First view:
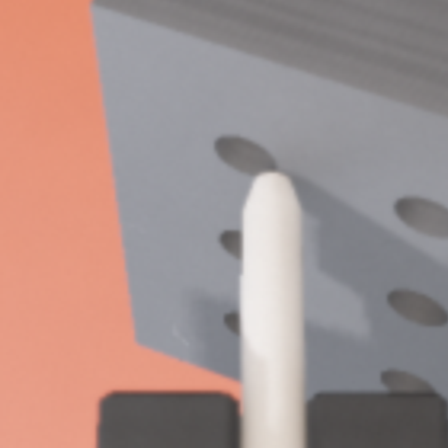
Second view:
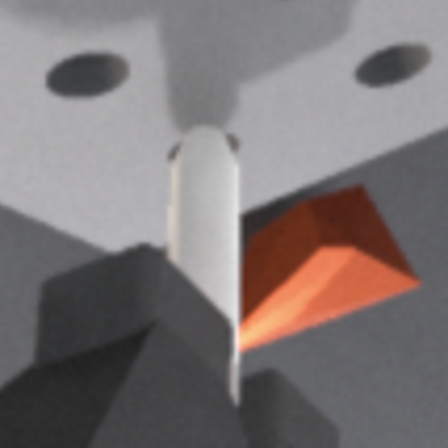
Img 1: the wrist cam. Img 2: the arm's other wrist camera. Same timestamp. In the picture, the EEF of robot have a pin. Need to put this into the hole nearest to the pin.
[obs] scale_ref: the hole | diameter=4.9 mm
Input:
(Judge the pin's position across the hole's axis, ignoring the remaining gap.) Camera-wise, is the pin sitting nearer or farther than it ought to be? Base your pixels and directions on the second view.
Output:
nearer

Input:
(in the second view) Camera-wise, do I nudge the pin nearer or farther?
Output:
farther

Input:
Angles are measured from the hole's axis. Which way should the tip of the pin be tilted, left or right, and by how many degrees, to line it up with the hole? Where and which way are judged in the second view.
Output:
Left, 10 degrees

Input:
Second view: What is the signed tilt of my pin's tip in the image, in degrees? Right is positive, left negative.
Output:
10°

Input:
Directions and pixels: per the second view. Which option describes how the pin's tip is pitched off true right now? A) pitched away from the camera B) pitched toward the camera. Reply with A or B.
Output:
A
